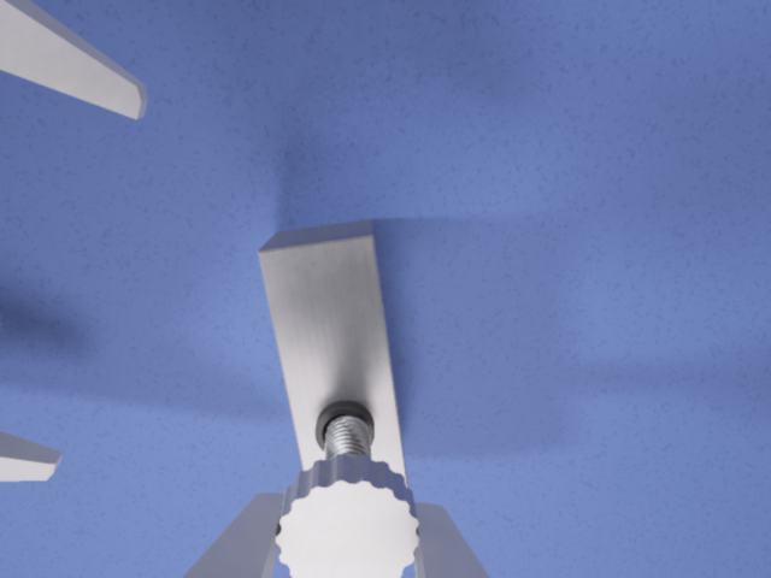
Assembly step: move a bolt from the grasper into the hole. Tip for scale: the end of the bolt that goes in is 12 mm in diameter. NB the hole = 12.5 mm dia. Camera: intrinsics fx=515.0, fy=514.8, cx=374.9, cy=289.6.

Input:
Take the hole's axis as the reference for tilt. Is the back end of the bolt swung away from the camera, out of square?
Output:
Yes
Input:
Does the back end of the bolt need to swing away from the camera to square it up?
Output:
No
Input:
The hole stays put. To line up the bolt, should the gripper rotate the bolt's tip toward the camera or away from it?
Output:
Rotate the tip 2° away from the camera.
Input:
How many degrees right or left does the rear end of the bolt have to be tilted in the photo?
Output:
2° left.
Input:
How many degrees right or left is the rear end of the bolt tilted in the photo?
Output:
2° right.
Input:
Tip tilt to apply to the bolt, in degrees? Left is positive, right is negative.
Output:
-2°
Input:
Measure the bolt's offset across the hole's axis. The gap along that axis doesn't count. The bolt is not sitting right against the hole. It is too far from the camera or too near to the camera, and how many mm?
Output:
Too near to the camera, by 1.6 mm.
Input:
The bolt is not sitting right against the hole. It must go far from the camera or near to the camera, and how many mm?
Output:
Far from the camera, by 1.6 mm.
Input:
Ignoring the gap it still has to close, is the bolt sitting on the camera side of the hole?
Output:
Yes
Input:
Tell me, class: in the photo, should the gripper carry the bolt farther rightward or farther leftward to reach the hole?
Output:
It should carry it farther leftward.
